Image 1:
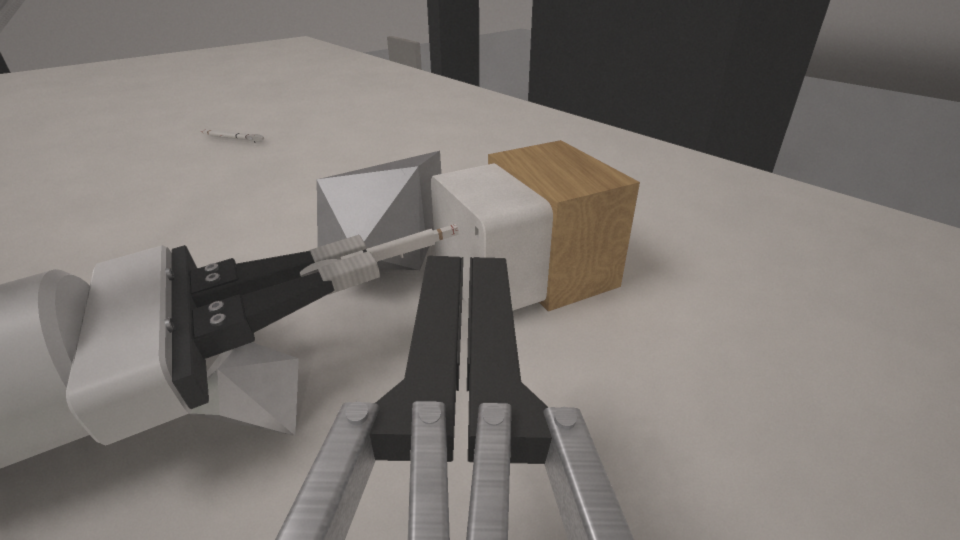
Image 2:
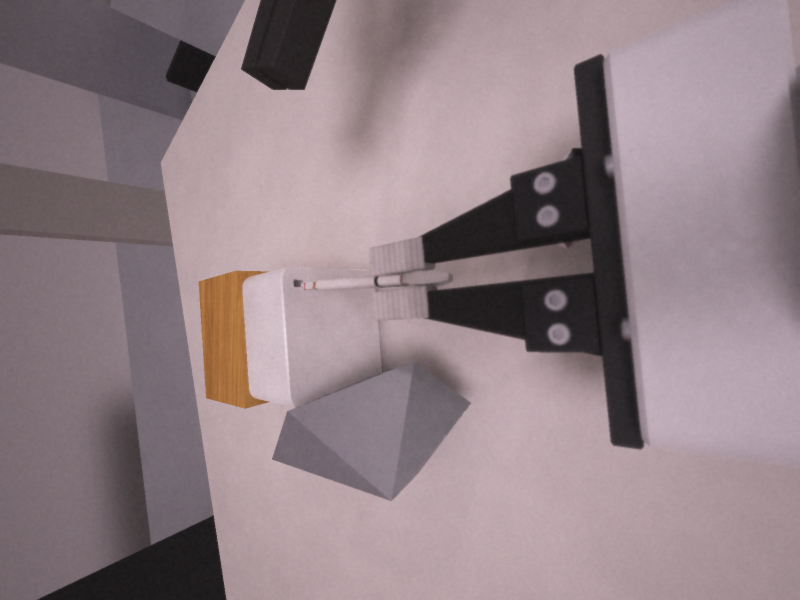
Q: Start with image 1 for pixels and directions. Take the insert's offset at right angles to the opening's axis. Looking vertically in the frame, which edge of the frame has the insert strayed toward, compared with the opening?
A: The top edge
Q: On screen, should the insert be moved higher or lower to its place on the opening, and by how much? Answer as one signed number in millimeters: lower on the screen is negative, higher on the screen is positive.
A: -3.4 mm
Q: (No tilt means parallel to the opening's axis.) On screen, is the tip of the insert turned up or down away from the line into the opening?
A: up
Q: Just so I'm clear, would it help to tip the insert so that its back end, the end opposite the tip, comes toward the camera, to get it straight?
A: Yes
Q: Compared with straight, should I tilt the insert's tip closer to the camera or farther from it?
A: Farther from the camera.
